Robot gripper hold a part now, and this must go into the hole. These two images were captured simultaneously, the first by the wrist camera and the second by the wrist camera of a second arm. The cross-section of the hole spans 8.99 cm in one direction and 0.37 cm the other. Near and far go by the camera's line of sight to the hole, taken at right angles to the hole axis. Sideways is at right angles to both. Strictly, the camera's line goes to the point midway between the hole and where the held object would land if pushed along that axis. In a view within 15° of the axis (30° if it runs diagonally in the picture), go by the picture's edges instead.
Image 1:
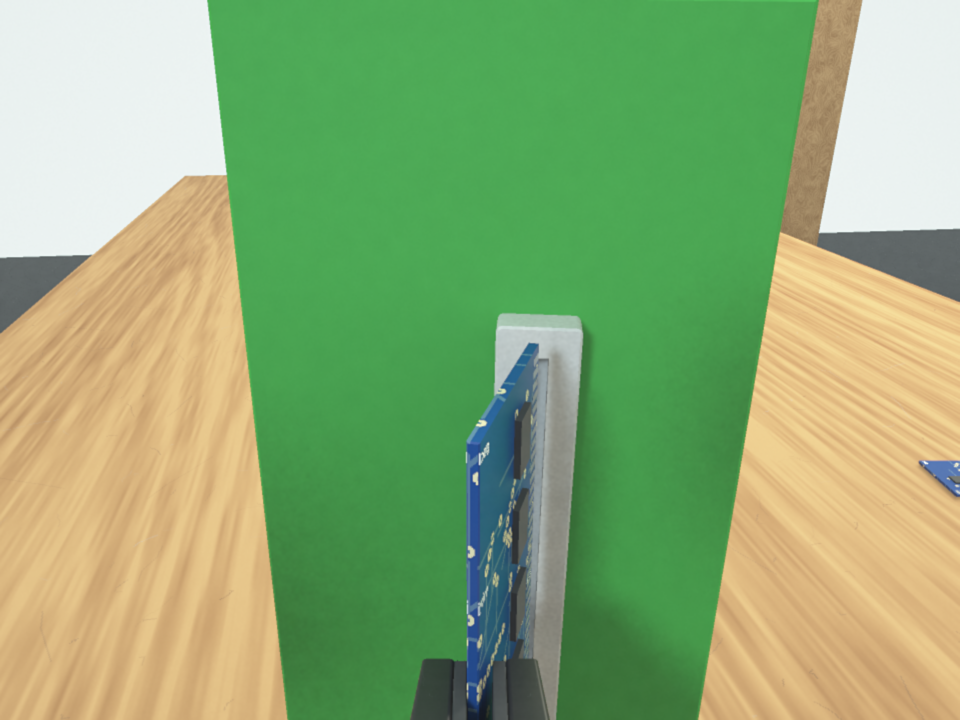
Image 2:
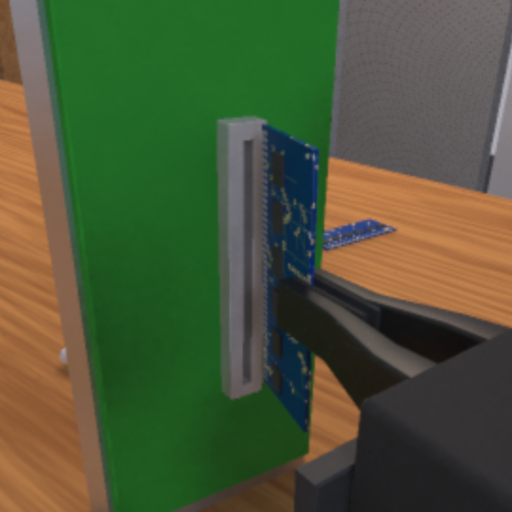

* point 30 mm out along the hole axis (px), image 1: (525, 702)
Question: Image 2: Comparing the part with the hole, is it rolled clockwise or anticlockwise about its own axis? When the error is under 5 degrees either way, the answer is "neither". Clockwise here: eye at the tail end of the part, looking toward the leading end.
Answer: neither
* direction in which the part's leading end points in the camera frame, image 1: [0.26, -0.34, 0.90]
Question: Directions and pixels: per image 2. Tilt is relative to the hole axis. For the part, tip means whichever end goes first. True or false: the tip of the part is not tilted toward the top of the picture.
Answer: False
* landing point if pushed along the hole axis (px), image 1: (527, 543)
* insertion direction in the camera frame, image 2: [-0.57, -0.44, 0.69]
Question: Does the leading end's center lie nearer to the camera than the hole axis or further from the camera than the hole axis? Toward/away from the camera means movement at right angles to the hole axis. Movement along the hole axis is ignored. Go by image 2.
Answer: nearer
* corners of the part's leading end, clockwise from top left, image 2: (261, 132), (266, 131), (267, 373), (263, 374)
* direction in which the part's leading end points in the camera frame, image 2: [-0.40, -0.47, 0.79]
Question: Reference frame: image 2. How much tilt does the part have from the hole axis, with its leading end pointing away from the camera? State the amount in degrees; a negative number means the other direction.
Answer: 9.5
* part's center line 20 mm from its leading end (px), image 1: (498, 664)
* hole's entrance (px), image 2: (247, 274)
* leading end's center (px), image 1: (526, 582)
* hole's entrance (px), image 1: (527, 576)
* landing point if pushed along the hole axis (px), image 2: (246, 253)
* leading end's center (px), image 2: (265, 265)
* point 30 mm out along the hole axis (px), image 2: (298, 307)
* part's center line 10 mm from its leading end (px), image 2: (277, 276)
